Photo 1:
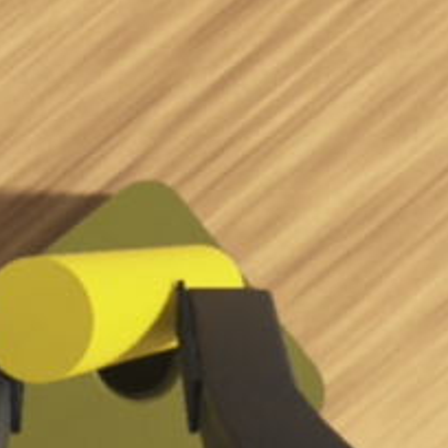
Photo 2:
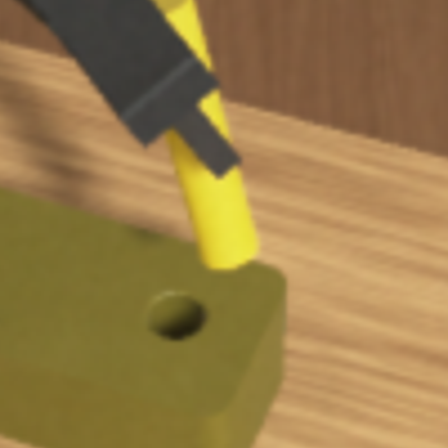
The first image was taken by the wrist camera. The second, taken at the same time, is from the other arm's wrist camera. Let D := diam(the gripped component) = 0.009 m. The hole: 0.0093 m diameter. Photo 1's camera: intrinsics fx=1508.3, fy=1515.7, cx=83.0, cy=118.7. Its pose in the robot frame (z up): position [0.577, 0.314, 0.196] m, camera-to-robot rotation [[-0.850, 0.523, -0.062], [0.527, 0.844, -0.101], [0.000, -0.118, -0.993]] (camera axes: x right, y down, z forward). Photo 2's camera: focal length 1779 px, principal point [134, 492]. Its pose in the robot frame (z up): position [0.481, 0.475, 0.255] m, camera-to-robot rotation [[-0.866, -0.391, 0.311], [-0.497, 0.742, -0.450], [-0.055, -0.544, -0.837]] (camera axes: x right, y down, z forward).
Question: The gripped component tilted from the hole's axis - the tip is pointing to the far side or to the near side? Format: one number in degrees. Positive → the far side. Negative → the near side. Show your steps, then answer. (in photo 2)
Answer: Tip at [229, 251]
30 mm back along its center line: [180, 76]
If it were straight, that would be at [227, 108]
The difference has a component of 44.1 px to the far side
At about 5.13 px/mm, that's 44.1 / 5.13 = 8.6 mm
Its back end leans asin(8.6 / 30) = 17° that way, so its tip points to the near side
Final answer: -17

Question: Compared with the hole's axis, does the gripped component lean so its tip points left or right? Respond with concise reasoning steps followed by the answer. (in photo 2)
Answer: Tip at [229, 251]
30 mm back along its center line: [180, 76]
If it were straight, that would be at [227, 108]
The difference has a component of 45.8 px left
At about 7.17 px/mm, that's 45.8 / 7.17 = 6.4 mm
Its back end leans asin(6.4 / 30) = 12° that way, so its tip points right
Final answer: right

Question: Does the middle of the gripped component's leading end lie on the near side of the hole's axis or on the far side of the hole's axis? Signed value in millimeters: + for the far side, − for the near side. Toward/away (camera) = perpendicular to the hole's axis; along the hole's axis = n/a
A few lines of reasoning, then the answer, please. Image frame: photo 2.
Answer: Tip at [229, 251], hole at [176, 315]
Gap along the axis ≈ 16.8 mm
Pushed straight in, it lands at [230, 320]
Its miss has a component of 7.6 px to the near side
Scale that way ≈ 4.91 px/mm
Offset = 7.6 / 4.91 = 1.5 mm
Final answer: -1.5
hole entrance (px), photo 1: [136, 356]
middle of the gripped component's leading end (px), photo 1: [198, 291]
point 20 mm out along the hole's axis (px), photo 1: [144, 364]
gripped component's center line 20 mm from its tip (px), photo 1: [132, 302]
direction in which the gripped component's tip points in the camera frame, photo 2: [0.27, 0.74, 0.62]
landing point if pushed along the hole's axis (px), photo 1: [186, 292]

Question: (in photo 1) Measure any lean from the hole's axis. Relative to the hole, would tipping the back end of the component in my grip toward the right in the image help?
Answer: Yes

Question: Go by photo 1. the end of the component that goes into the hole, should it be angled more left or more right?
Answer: left
